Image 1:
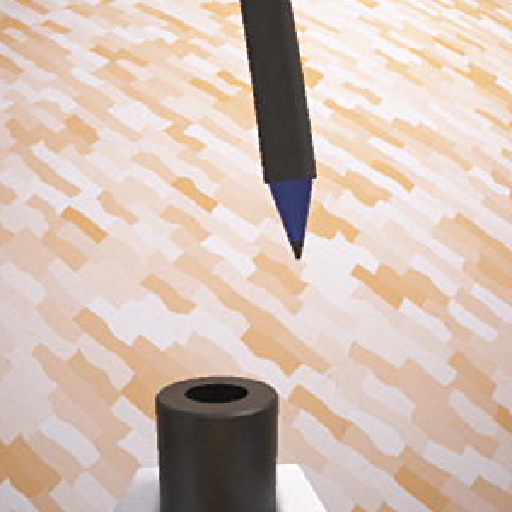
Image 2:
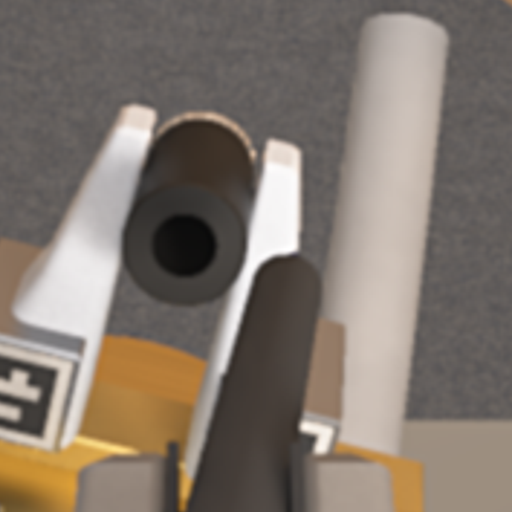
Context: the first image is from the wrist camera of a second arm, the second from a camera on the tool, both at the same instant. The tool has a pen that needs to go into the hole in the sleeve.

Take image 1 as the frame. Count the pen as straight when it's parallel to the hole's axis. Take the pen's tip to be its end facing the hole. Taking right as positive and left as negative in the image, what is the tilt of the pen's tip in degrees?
4.2°
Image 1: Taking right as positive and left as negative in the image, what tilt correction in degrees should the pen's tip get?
-4.2°
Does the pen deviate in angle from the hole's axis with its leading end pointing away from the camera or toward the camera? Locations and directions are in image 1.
away
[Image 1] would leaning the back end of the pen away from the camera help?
yes
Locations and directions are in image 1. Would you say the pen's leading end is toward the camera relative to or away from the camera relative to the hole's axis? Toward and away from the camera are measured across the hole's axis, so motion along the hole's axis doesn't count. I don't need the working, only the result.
away
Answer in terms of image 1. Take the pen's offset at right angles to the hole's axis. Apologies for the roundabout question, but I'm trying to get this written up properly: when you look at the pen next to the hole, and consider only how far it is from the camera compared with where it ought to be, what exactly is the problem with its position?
It's too far from the camera
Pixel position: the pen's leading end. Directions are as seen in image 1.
(298, 259)
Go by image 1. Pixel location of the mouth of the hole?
(216, 392)
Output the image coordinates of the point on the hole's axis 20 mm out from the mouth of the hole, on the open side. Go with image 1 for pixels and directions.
(213, 234)
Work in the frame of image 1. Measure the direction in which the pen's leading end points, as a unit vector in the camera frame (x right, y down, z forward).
[0.11, 0.99, 0.01]
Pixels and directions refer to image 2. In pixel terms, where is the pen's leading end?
(294, 253)
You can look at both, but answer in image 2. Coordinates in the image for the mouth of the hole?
(184, 245)
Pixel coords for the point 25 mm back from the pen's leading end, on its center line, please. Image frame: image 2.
(274, 340)
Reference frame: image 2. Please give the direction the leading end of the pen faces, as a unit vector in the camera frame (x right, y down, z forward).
[0.11, -0.11, 0.99]
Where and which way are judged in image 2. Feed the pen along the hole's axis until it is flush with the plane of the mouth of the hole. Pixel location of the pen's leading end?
(293, 210)
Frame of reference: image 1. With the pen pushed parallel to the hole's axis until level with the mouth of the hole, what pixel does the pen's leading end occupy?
(299, 372)
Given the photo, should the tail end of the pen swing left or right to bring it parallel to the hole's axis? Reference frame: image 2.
right
